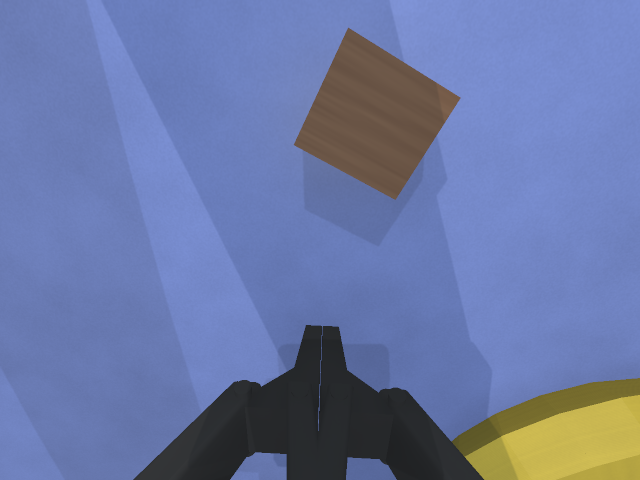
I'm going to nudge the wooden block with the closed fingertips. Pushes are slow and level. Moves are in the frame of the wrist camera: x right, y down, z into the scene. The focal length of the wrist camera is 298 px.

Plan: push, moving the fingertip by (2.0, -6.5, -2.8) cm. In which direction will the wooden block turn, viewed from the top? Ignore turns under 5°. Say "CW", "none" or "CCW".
CCW

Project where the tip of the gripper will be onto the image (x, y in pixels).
(395, 146)

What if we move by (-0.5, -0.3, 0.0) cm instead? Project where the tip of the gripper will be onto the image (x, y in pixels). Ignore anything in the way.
(308, 337)

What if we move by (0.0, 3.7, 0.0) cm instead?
(321, 446)
